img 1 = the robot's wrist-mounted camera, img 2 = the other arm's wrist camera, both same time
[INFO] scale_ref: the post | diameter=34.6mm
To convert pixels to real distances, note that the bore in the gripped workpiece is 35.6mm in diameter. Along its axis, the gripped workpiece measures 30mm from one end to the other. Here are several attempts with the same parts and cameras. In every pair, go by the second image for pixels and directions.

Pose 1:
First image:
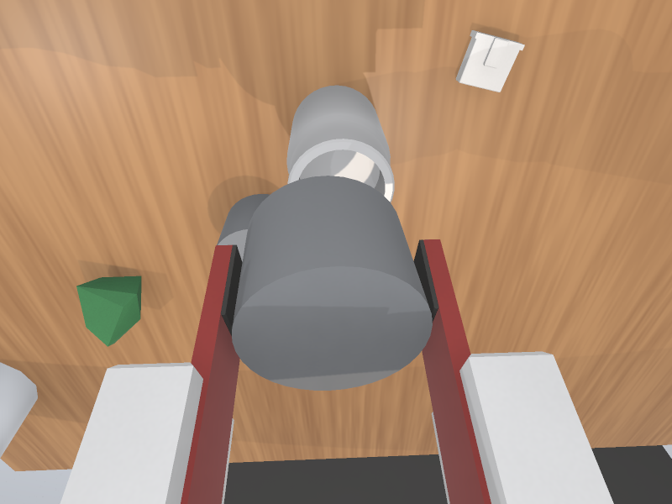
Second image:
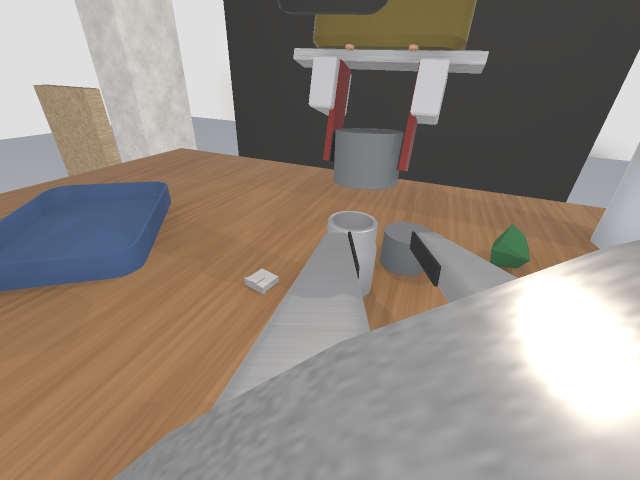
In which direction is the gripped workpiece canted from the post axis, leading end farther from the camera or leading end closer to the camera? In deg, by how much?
closer, 4.3°

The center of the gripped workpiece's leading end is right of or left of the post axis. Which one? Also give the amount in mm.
right, 5.2 mm
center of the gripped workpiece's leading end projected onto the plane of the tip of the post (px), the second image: (360, 222)
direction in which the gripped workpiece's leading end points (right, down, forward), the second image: [-0.02, 0.90, 0.43]

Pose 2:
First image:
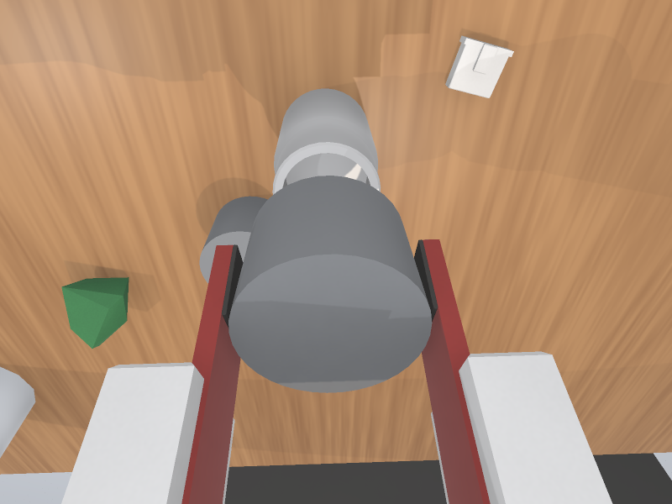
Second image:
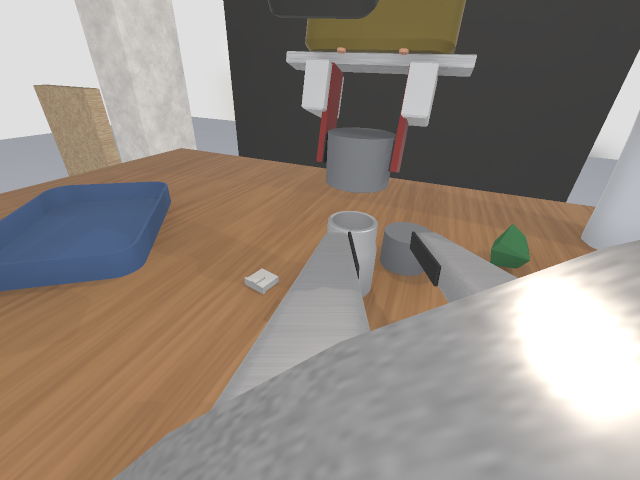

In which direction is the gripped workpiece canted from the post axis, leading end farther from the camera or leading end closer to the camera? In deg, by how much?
0.0°

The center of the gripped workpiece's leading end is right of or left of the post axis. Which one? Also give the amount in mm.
0.0 mm
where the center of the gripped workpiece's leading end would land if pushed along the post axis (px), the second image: (352, 220)
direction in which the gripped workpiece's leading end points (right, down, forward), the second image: [-0.04, 0.87, 0.50]

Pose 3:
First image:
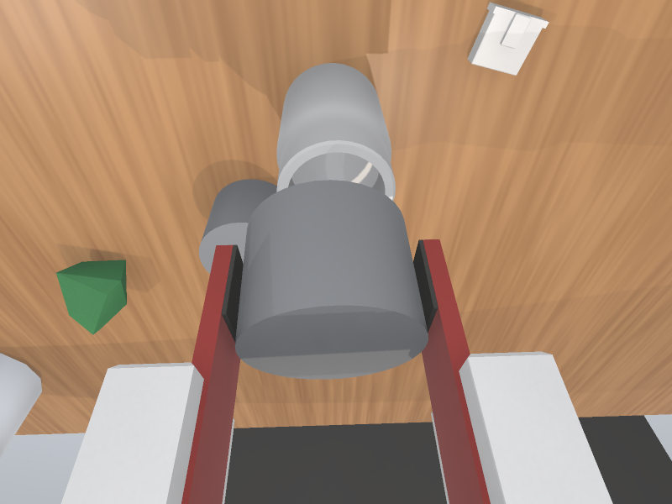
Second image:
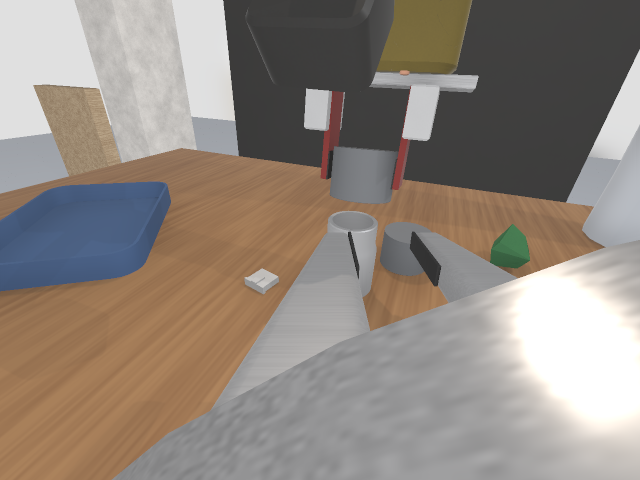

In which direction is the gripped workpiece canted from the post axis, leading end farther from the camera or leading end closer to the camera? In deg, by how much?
closer, 10.5°

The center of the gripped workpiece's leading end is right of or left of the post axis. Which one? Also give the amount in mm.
right, 3.0 mm
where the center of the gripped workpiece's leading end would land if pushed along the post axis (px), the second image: (357, 221)
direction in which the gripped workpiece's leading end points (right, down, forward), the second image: [-0.08, 0.94, 0.33]

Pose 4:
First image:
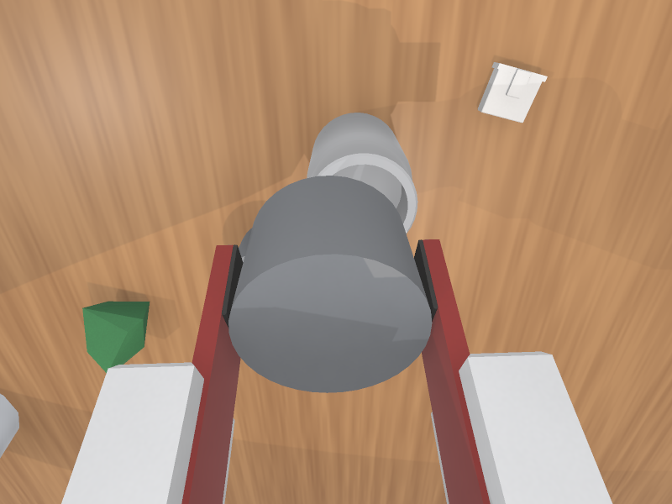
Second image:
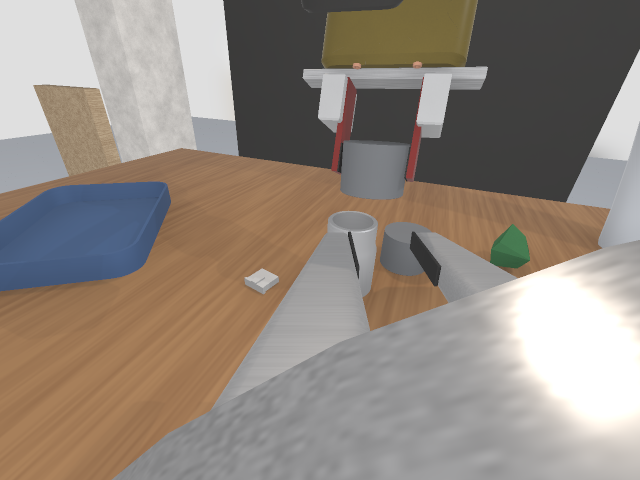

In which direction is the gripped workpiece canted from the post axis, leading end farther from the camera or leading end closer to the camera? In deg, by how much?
closer, 7.2°

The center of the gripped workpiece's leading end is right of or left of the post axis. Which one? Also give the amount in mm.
right, 9.9 mm
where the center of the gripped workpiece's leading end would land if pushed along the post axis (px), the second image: (367, 222)
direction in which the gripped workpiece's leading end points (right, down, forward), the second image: [-0.04, 0.92, 0.38]

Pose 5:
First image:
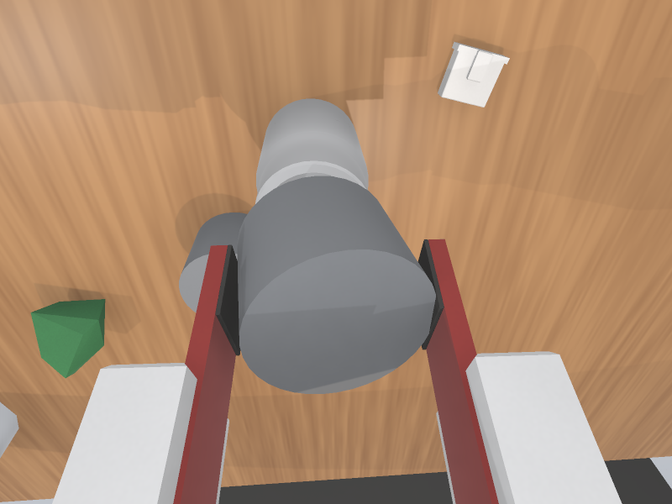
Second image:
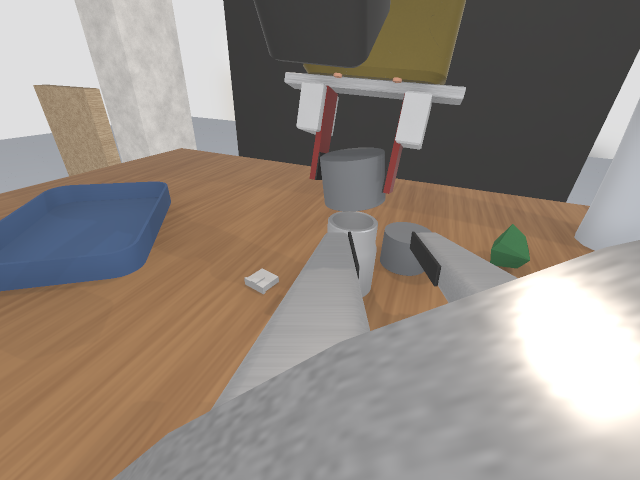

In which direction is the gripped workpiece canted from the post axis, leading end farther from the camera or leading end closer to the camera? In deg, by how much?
closer, 1.5°

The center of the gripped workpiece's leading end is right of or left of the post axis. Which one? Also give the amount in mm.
left, 0.2 mm
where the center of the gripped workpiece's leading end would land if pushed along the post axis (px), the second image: (352, 220)
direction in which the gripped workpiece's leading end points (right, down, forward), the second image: [0.11, 0.88, 0.45]

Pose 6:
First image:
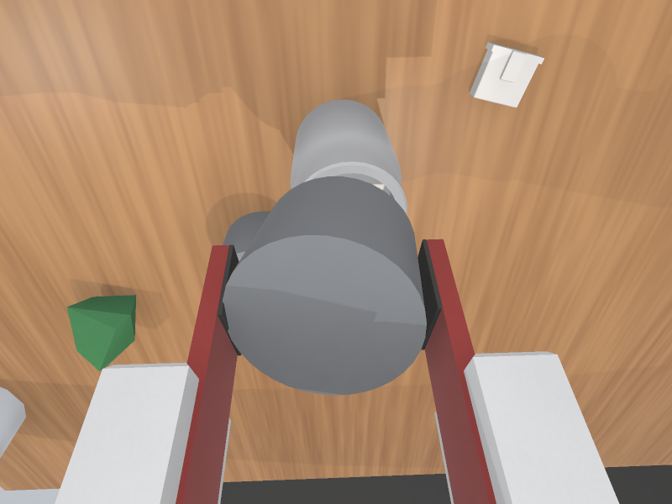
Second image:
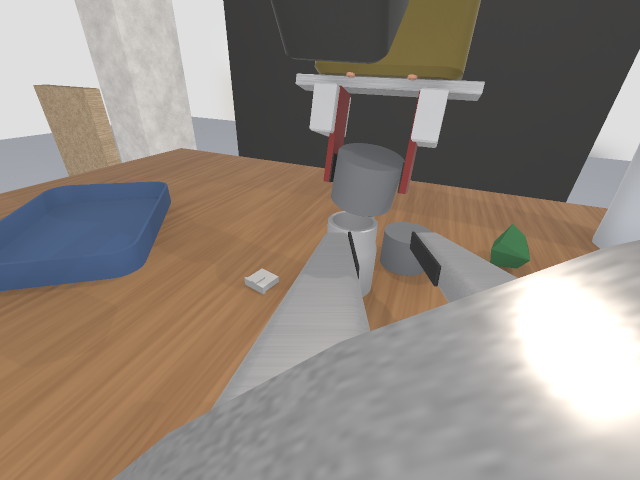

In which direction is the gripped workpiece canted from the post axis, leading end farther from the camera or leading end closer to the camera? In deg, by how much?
farther, 8.3°

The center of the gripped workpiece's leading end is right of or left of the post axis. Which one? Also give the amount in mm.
right, 3.9 mm
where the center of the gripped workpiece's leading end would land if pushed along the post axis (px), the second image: (358, 221)
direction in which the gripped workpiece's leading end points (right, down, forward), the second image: [-0.13, 0.77, 0.63]
